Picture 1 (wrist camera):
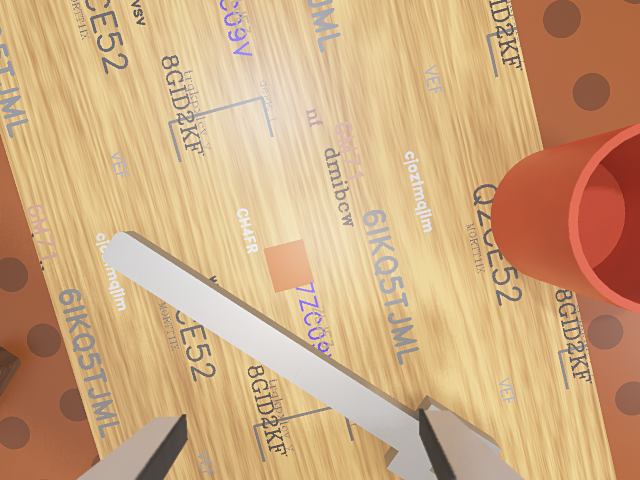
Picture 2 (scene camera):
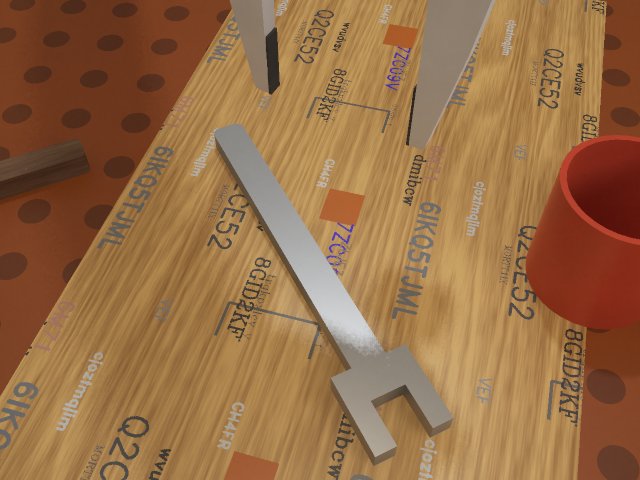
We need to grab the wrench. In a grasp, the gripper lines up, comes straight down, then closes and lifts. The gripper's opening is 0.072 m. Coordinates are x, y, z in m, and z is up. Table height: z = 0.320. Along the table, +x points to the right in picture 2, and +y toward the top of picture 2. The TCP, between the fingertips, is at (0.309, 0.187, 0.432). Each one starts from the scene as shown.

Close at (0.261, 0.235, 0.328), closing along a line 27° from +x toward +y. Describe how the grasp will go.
It swings in the fingers, since they grip too far from its center of mass.

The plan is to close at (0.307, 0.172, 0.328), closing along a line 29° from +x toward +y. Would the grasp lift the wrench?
Yes

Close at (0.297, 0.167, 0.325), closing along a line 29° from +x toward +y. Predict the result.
It's held firmly, and lifts cleanly.
